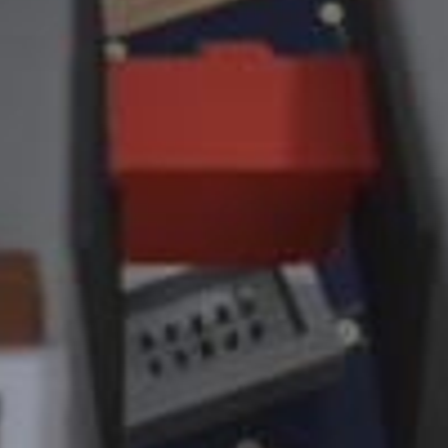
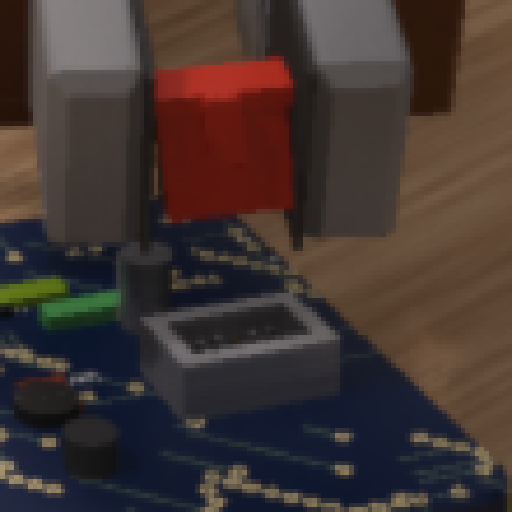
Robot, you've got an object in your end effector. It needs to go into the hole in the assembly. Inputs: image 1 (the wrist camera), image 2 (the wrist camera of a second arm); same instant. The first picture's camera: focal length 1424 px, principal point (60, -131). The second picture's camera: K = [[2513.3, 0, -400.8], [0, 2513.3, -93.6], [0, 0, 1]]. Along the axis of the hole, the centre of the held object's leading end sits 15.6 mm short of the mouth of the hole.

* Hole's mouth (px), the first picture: (200, 316)
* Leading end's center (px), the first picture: (220, 218)
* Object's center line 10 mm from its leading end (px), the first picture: (232, 147)
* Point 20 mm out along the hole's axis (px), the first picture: (192, 208)
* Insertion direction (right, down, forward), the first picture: [0.10, 0.59, 0.80]
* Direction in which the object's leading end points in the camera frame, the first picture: [0.02, 0.61, 0.79]
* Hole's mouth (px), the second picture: (238, 328)
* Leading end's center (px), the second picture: (225, 202)
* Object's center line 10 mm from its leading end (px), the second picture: (218, 117)
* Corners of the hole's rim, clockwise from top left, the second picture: (165, 323), (282, 302), (313, 333), (193, 354)
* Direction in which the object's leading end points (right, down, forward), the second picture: [0.16, 0.93, 0.34]
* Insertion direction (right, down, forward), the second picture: [0.07, 0.94, 0.33]
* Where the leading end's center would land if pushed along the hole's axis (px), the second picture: (224, 333)
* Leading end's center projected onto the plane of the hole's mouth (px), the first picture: (222, 301)
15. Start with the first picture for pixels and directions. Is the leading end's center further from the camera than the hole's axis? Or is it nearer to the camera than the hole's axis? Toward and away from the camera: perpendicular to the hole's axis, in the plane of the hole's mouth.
Further
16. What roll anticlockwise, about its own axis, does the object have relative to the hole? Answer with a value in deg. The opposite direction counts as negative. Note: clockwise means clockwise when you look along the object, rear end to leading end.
-17
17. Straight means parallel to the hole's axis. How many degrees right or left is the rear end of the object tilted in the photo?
5° right.
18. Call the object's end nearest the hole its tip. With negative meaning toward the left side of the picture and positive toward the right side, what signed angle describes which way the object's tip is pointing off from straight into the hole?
-5°
